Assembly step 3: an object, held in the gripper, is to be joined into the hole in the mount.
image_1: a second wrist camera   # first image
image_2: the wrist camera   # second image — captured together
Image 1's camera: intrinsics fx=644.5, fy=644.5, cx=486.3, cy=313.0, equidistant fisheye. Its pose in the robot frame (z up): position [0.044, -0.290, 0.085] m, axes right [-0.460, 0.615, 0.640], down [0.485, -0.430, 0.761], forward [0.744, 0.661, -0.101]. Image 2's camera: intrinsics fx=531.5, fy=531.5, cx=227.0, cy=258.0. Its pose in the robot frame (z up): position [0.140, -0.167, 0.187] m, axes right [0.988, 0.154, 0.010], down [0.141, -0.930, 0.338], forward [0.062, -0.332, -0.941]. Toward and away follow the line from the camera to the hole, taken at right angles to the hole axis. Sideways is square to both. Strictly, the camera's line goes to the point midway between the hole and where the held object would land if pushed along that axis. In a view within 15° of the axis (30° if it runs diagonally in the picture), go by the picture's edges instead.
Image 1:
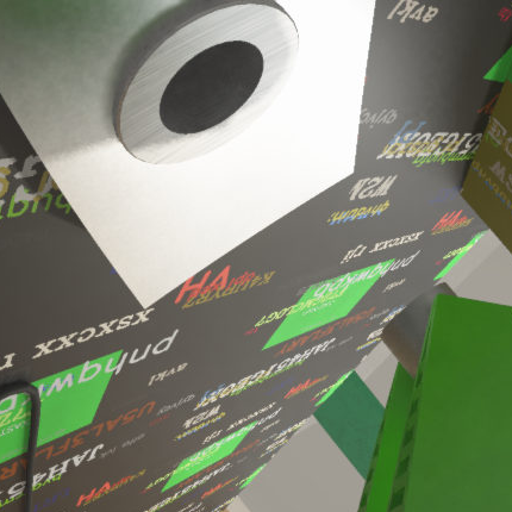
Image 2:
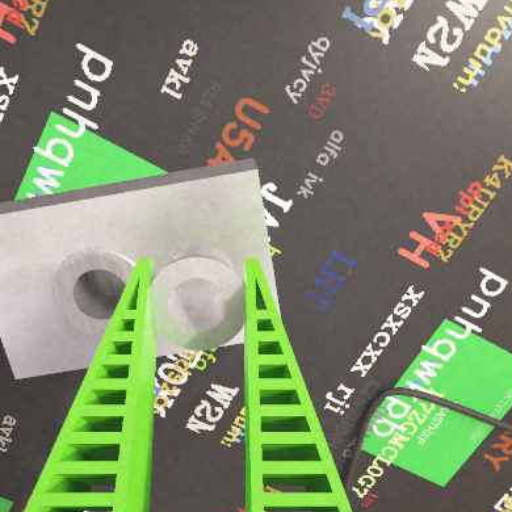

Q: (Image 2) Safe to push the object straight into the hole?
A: Not yet. Shift the object 25.3 mm left and 33.0 mm away from the camera. Then guide it straight in.
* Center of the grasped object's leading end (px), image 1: [413, 310]
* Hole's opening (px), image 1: [212, 89]
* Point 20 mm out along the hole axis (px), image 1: [282, 180]
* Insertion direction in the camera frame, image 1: [-0.64, -0.76, 0.10]
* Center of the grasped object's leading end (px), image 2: [201, 276]
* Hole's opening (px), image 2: [100, 294]
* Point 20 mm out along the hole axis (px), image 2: [86, 321]
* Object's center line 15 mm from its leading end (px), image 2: [198, 300]
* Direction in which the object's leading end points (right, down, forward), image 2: [0.00, -0.34, 0.94]
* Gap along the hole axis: 38.6 mm
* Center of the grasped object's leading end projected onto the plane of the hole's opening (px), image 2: [205, 231]
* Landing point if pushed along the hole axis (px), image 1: [299, 169]
